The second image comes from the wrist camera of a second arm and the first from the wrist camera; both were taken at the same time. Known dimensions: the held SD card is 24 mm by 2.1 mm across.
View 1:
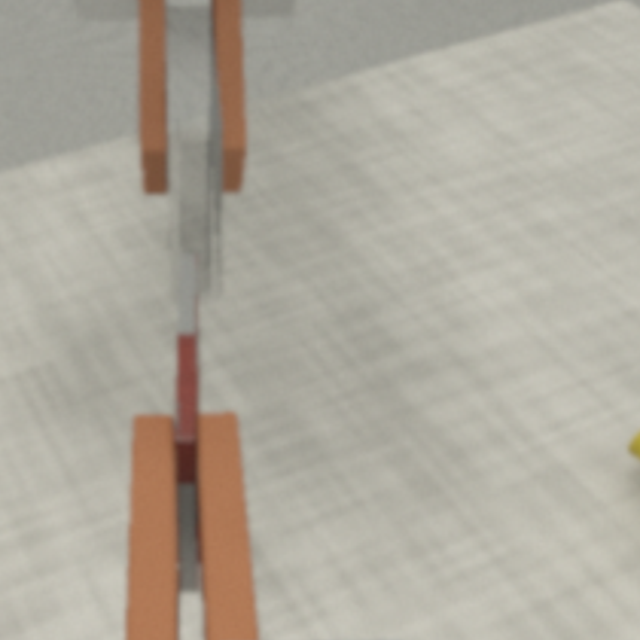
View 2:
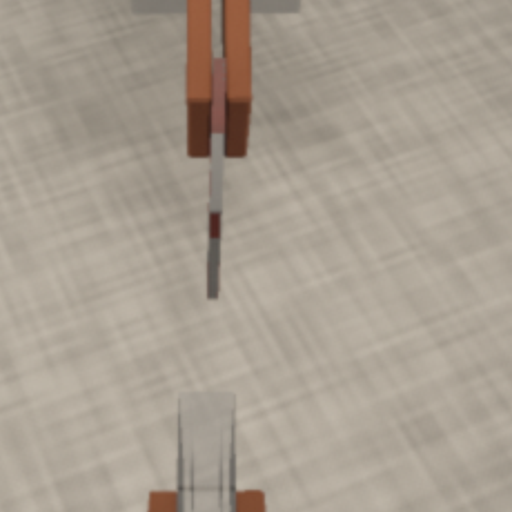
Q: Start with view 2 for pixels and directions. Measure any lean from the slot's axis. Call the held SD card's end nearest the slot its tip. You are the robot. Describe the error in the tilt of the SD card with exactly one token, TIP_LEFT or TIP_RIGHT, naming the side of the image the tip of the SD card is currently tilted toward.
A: TIP_LEFT
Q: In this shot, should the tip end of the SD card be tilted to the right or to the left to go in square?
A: It should be tilted to the right.
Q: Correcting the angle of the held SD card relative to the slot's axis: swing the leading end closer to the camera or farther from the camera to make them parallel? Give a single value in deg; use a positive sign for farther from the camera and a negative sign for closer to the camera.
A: 2
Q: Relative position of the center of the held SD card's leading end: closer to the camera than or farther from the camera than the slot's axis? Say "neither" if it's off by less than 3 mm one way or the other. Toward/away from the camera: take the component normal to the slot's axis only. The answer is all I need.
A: neither
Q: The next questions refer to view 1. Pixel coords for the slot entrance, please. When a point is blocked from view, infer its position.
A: [195, 221]
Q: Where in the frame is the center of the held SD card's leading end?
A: [190, 332]
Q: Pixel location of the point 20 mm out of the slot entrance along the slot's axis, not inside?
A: [199, 299]
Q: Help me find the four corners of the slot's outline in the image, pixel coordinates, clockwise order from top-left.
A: [179, 141], [210, 140], [209, 293], [181, 294]
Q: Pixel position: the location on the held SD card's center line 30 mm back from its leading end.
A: [187, 507]
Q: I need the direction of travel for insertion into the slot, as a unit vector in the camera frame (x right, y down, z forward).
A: [0.00, -0.62, 0.78]
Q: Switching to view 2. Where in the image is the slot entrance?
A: [206, 433]
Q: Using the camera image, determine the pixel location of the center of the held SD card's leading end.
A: [213, 259]
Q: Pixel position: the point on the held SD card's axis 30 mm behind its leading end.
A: [218, 120]
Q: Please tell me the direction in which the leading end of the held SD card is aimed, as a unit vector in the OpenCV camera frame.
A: [-0.04, 0.92, -0.40]
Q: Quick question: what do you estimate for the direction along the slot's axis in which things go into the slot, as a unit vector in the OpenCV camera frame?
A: [0.00, 0.93, -0.38]
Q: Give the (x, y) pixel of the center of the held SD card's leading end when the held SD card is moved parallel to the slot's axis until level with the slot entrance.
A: [215, 428]
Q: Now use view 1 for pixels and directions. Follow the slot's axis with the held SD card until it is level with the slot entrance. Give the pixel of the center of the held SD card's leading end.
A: [186, 207]
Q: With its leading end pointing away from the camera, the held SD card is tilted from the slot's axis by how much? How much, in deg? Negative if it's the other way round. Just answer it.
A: -1
